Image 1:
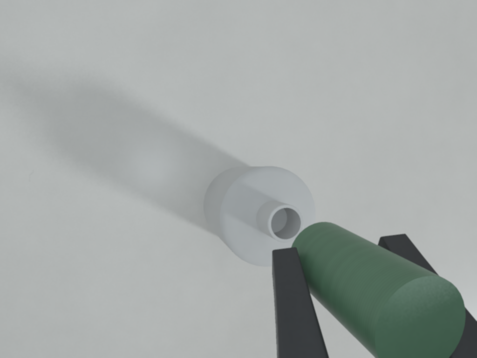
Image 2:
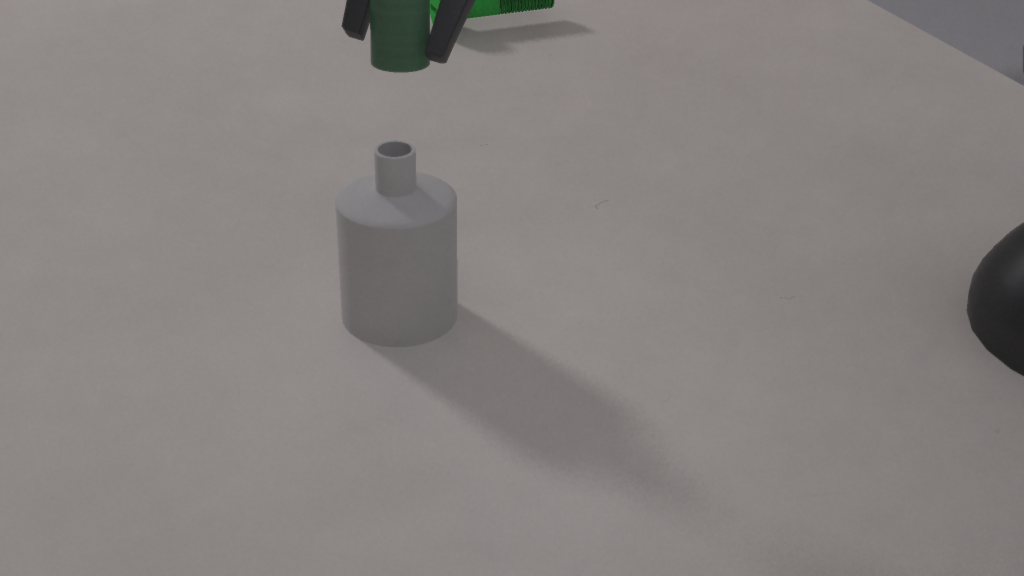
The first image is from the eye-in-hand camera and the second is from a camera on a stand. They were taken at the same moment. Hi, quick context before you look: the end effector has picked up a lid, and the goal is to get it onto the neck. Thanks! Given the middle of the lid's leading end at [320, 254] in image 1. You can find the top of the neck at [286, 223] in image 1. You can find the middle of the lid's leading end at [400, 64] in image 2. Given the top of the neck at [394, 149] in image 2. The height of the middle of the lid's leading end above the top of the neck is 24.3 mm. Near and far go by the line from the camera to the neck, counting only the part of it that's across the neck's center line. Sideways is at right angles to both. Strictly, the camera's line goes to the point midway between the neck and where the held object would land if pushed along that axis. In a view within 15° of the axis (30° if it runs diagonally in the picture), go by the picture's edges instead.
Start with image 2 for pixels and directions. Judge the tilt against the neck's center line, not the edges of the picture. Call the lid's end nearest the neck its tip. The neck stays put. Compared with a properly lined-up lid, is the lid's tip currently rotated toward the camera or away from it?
The tip is rotated 6.2° toward the camera.
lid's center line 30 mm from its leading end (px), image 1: [414, 322]
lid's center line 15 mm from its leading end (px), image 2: [400, 9]
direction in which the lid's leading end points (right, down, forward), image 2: [-0.03, 0.90, 0.43]
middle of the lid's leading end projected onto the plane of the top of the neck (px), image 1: [283, 235]
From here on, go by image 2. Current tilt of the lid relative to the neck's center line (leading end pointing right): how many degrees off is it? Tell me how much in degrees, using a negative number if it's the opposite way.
-1.2
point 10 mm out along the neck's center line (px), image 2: [393, 116]
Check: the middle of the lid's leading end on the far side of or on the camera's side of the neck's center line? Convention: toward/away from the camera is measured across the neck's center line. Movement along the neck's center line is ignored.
far side
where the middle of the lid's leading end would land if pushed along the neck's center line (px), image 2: [402, 144]
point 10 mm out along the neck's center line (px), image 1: [299, 229]
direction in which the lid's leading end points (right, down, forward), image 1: [-0.26, -0.14, 0.96]
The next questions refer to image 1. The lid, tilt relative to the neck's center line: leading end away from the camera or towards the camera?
towards
